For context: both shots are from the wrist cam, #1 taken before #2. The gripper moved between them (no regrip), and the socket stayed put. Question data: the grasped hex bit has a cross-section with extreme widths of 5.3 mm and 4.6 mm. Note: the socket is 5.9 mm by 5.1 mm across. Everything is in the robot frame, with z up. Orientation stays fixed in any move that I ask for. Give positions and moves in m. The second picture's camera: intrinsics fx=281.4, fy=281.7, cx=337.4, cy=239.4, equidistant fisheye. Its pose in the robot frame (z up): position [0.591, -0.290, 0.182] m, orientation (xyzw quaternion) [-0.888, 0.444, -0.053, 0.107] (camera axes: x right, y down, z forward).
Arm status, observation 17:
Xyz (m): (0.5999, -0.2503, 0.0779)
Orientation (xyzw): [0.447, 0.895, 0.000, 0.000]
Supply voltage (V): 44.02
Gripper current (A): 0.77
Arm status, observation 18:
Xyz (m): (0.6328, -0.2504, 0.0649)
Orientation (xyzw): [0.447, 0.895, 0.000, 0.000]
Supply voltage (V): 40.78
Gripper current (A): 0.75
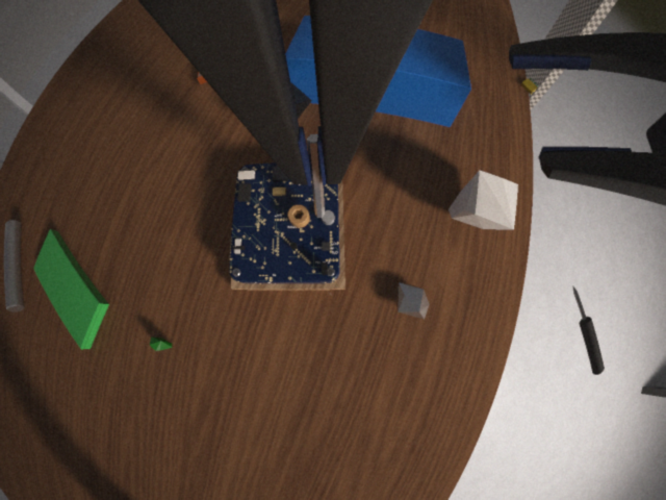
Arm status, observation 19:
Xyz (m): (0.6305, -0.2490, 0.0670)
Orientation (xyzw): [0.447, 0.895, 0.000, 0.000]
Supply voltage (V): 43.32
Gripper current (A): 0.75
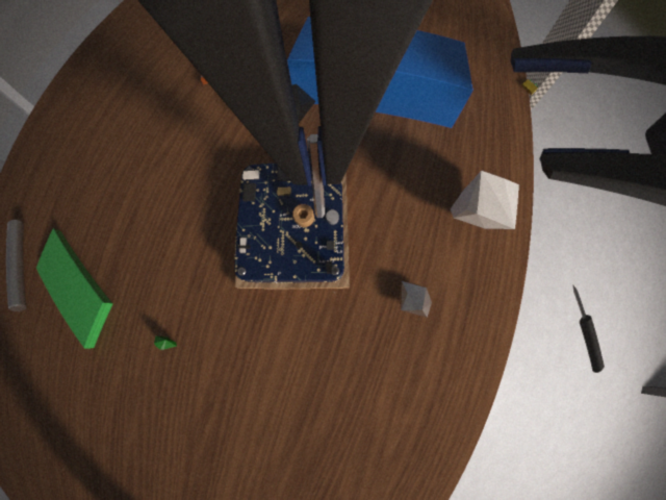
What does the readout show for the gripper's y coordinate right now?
-0.2490 m
